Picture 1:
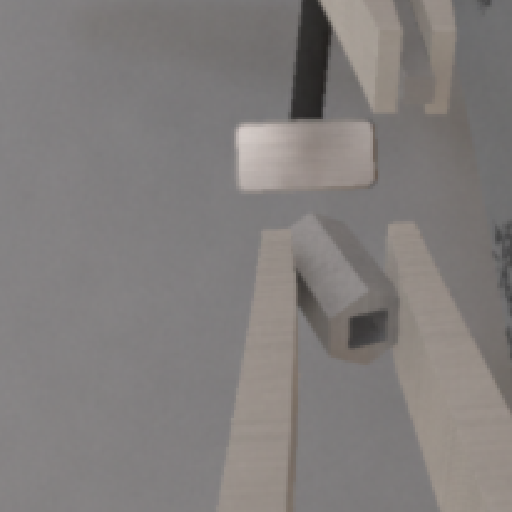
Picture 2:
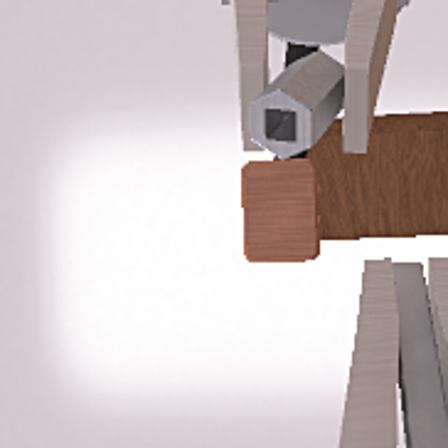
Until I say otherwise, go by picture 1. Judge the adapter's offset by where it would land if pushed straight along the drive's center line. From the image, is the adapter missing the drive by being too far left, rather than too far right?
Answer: Yes

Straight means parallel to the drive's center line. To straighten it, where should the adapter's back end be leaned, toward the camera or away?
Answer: It should be leaned away from the camera.

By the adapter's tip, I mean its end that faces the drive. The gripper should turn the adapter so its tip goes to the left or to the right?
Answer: So the tip goes to the right.

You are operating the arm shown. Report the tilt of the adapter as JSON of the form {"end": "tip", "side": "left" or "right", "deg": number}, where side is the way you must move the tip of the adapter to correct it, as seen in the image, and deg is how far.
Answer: {"end": "tip", "side": "right", "deg": 18}

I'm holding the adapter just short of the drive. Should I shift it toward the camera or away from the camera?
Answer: I should shift it toward the camera.
